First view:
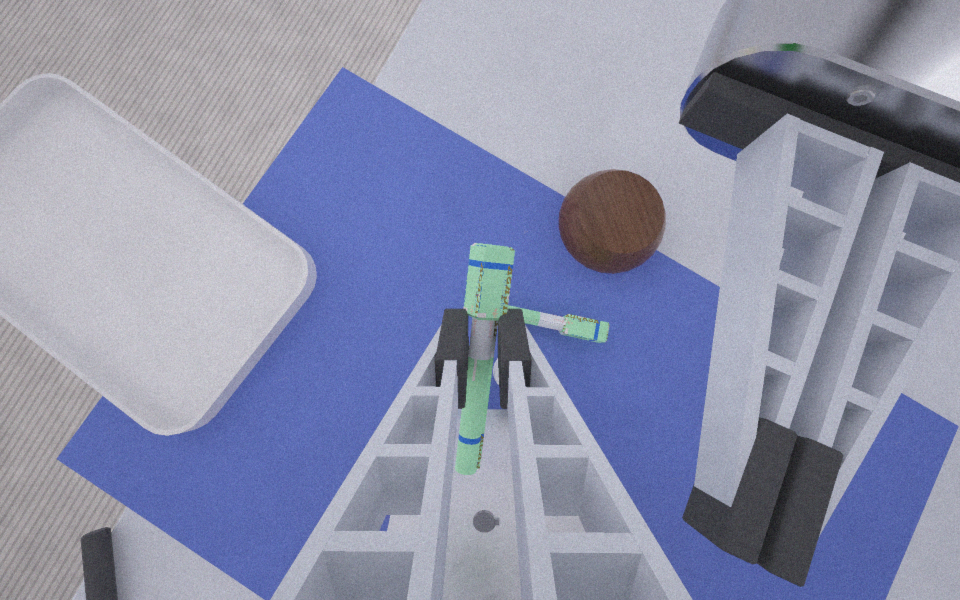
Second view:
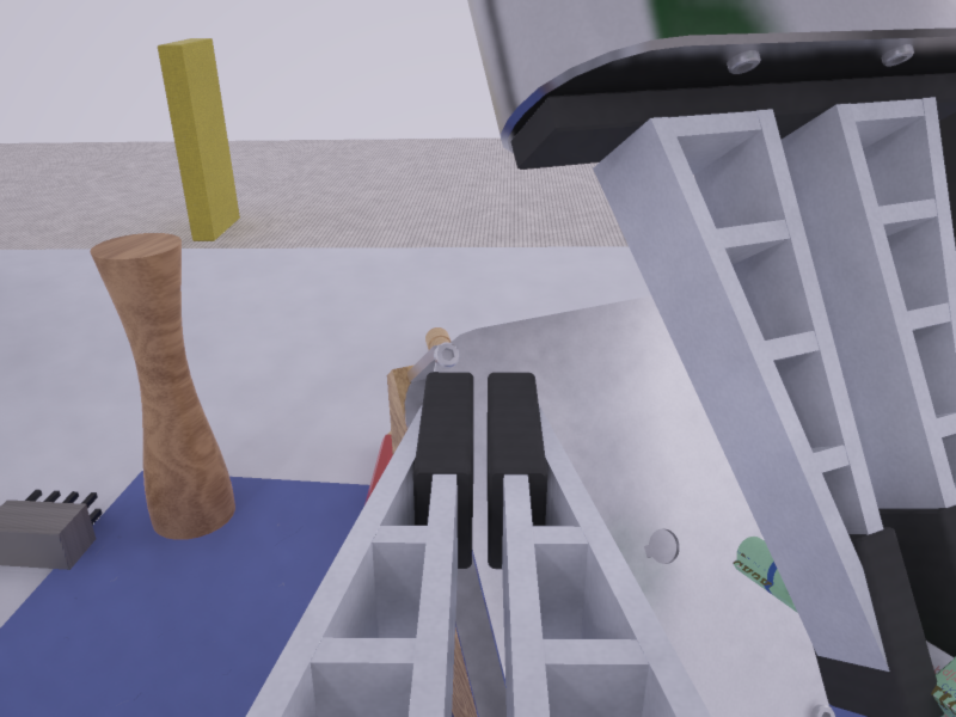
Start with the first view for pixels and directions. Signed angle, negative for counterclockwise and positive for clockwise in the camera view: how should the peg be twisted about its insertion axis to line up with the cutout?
25°

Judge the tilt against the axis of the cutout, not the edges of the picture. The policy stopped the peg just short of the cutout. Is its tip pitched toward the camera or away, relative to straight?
Its tip is pitched toward the camera.

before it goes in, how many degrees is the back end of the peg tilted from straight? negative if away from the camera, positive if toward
-23°

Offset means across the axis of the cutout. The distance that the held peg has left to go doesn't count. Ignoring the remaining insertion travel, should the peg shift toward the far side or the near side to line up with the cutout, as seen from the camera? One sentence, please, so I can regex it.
It should shift toward the near side.

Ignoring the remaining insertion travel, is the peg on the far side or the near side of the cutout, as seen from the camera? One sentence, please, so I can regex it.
It is on the far side.

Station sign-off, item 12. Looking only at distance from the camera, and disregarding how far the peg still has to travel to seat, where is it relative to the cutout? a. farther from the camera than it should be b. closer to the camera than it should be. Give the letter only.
a

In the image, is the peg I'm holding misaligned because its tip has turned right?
No

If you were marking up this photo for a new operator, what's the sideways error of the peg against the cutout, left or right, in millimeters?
Left, 7.4 mm

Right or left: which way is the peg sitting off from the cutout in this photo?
left
